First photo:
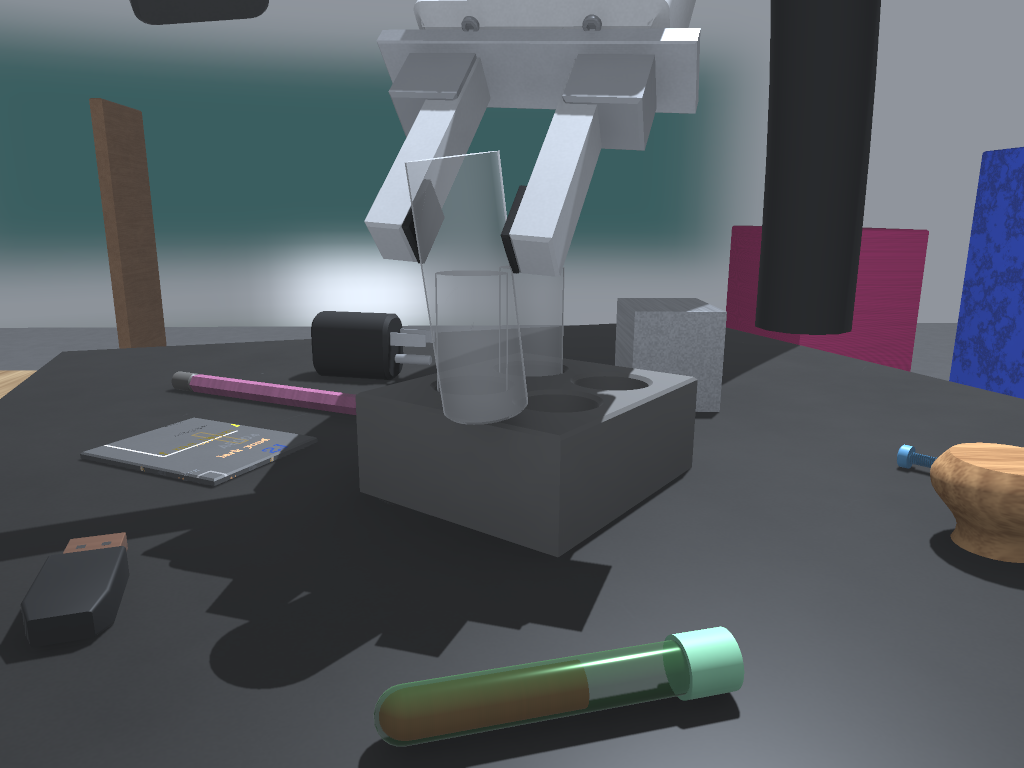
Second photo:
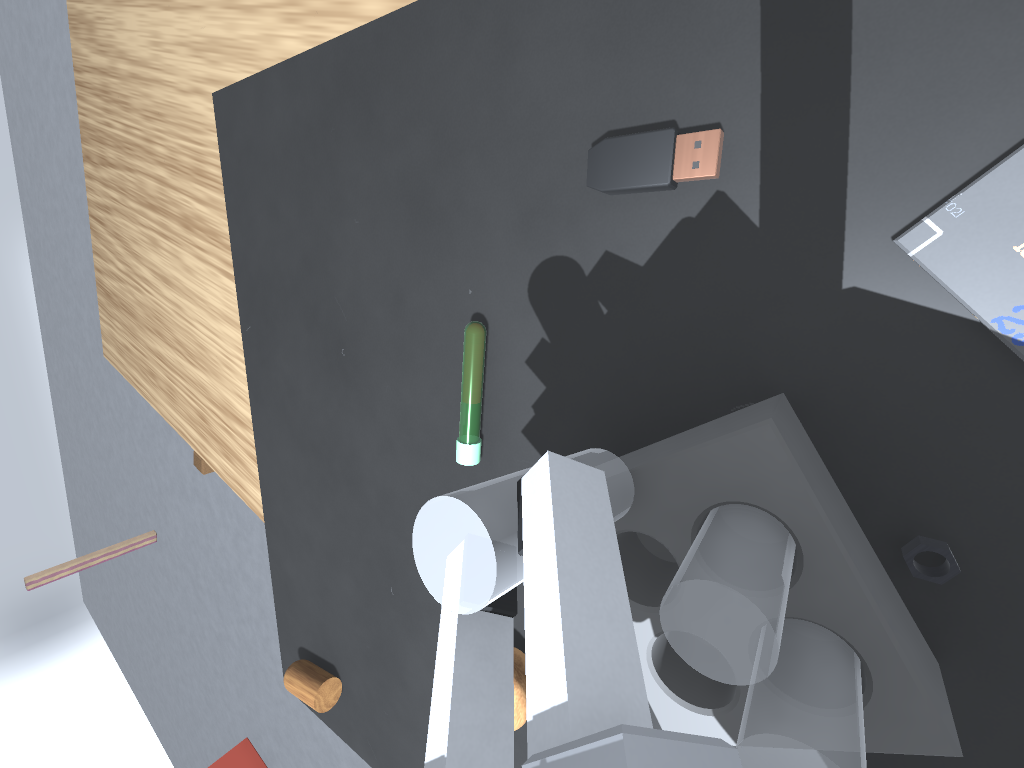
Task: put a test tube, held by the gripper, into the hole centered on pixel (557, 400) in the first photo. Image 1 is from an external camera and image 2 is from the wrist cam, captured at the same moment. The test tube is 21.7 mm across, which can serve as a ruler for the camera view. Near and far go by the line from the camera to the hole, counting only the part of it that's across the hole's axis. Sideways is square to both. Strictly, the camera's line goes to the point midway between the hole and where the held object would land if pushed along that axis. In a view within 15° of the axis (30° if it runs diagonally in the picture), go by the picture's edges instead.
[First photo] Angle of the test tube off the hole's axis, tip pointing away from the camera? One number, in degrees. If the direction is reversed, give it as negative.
6

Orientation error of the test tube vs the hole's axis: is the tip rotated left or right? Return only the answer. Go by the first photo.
right

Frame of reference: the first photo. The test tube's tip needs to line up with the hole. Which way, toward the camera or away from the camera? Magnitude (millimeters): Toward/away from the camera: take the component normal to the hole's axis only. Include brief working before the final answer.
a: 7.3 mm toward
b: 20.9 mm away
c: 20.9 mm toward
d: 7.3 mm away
The first photo: tip at [486, 409], hole at [557, 400]
The second photo: tip at [600, 484], hole at [639, 571]
Let g be the gap along the axis, d the offset away from the first photo's camera, and s the offset to the right in the first photo
s ≈ -19.1 mm
In the first photo it looks -2.8 mm out along the axis: 0.97 g + 0.25 d + 0.01 s = -2.8
In the second photo it looks -21.7 mm across the axis (right is positive): 1.0 d + 0.04 s = -21.7
Solving: g = 2.7 mm, d = -20.9 mm
Final answer: b

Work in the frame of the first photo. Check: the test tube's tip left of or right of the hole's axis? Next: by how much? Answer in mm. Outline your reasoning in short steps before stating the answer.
Tip at [486, 409], hole at [557, 400]
Gap along the axis ≈ 2.8 mm
Pushed straight in, it lands at [486, 420]
Its miss has a component of 70.7 px left
Scale that way ≈ 3.71 px/mm
Offset = 70.7 / 3.71 = 19.1 mm
Final answer: left, 19.1 mm
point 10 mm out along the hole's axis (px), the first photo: [558, 365]
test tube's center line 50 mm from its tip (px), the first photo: [459, 210]
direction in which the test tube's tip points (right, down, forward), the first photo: [0.11, 0.94, 0.32]
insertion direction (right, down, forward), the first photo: [0.00, 0.97, 0.23]
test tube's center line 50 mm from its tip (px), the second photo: [492, 535]
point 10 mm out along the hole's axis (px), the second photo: [626, 589]
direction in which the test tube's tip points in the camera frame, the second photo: [0.60, -0.03, 0.80]
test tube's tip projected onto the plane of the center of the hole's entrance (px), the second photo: [604, 481]

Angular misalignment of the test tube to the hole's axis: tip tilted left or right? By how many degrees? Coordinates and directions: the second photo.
right, 7°
